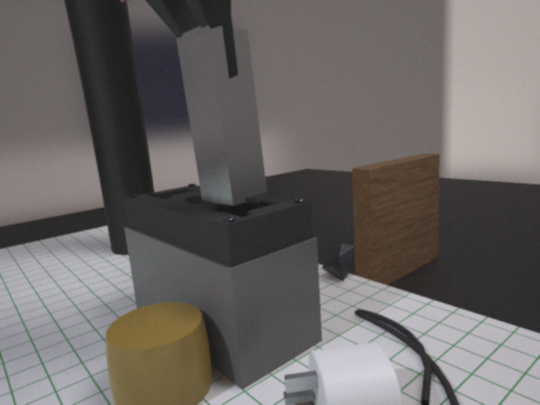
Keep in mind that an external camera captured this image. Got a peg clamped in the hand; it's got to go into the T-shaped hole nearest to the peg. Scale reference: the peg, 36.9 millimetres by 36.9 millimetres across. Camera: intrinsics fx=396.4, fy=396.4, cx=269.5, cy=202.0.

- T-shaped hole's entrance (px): x=248, y=207
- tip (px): x=239, y=196
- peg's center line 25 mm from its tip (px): x=234, y=160
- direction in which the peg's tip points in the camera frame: [0.12, 0.97, 0.22]
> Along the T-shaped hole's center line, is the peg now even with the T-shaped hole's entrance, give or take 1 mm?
no
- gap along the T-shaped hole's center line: 0.6 cm
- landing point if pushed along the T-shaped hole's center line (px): x=239, y=205
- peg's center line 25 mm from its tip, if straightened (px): x=235, y=160
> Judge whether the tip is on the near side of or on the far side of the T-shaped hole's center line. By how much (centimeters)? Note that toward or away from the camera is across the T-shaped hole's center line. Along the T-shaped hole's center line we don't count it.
Unclear from this view: probably between 0.2 cm to the far side and 1.6 cm to the far side. I'd look again from closer, or from another side.
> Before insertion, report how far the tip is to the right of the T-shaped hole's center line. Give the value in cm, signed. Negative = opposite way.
-0.5
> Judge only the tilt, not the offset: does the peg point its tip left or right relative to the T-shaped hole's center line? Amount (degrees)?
3° right
